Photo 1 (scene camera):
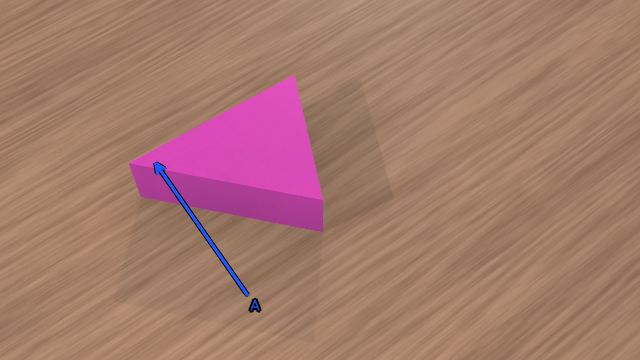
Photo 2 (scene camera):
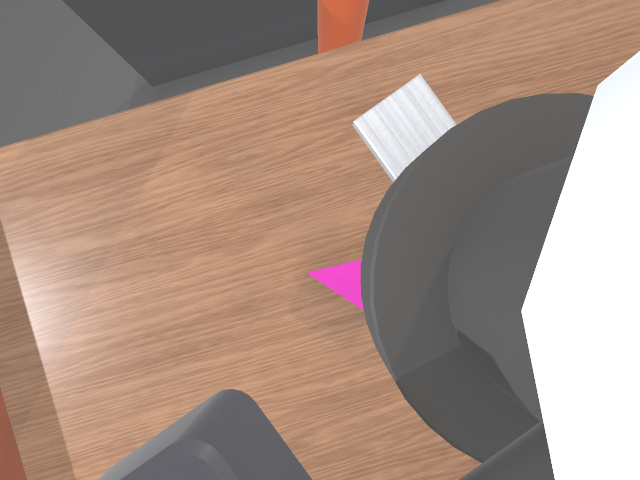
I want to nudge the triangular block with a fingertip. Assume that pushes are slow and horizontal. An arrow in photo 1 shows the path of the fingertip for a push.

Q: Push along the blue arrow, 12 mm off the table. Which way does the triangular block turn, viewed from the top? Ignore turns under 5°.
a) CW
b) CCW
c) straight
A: a
